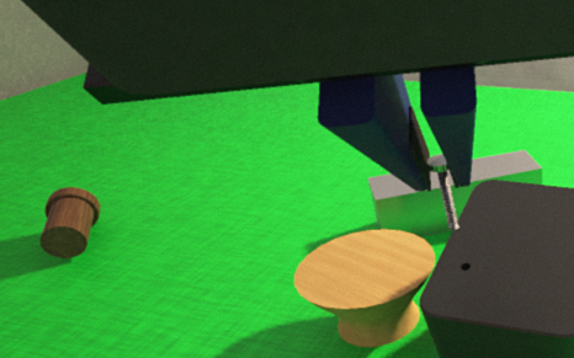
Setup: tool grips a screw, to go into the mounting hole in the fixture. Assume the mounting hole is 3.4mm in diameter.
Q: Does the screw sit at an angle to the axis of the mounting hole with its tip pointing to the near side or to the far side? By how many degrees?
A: 8° to the near side
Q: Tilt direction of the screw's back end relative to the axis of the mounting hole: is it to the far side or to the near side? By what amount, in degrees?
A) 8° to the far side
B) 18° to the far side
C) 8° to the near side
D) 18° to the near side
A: A
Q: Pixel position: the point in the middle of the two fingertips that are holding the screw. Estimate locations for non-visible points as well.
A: (442, 170)
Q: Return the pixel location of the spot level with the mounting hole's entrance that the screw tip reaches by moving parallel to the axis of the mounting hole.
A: (464, 267)
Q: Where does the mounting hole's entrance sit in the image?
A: (465, 266)
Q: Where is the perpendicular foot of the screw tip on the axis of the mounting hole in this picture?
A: (455, 227)
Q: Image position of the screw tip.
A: (454, 227)
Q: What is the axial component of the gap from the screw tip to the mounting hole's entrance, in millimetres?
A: 18.3
